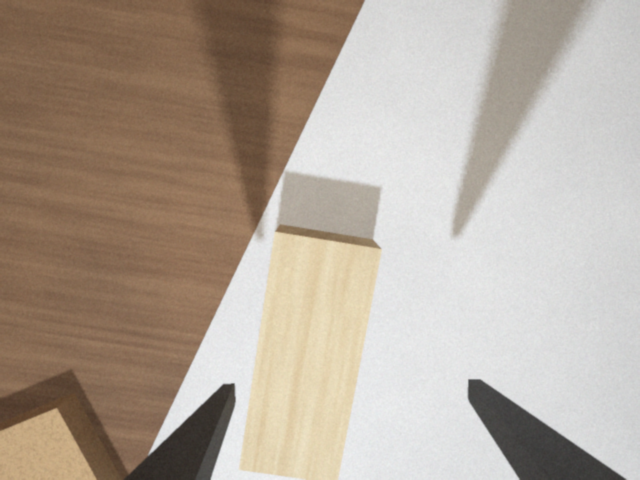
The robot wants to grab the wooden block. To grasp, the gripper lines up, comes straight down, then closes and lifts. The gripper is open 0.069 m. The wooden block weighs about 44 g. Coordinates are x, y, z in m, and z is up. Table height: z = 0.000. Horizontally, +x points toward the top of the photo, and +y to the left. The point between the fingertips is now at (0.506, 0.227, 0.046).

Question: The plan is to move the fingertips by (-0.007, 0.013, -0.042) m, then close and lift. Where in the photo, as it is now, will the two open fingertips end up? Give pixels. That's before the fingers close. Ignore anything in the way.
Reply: (222, 356) and (397, 353)

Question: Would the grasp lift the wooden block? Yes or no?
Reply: Yes

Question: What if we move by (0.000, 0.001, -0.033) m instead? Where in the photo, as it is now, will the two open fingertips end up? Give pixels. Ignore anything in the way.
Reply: (248, 347) and (432, 344)

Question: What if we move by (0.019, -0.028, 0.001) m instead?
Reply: (330, 330) and (567, 326)

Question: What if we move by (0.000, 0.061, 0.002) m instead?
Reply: (23, 397) and (262, 393)

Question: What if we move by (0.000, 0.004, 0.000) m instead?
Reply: (221, 391) and (453, 387)

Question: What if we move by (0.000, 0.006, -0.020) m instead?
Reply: (228, 363) and (430, 360)

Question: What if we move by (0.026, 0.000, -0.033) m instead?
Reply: (250, 279) and (439, 277)

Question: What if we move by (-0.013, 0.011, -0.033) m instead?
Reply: (223, 380) and (406, 377)
